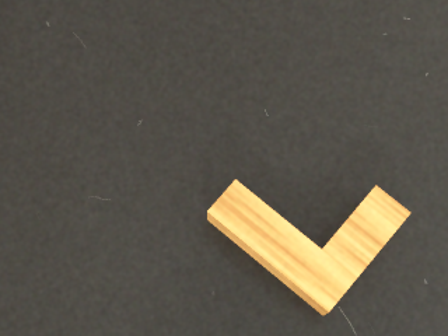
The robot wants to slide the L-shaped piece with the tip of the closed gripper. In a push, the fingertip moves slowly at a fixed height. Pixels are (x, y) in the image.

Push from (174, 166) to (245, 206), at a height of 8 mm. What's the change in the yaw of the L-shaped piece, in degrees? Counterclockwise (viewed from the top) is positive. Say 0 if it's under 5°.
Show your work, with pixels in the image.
In the image, it goes mostly right.
The center of mass is at (309, 243).
The push's line passes through the center of mass.
Pushing right, through the center of mass, slides it with almost no turn.
Answer: 0
